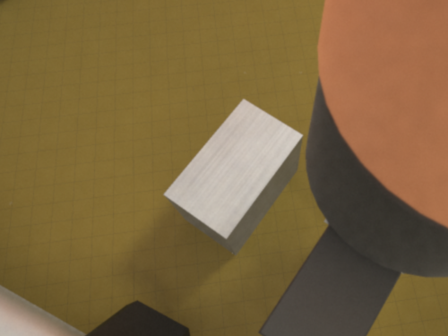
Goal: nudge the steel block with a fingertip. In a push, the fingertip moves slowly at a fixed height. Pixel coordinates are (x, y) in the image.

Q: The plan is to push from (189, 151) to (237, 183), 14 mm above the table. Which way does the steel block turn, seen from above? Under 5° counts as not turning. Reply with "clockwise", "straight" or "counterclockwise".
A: straight
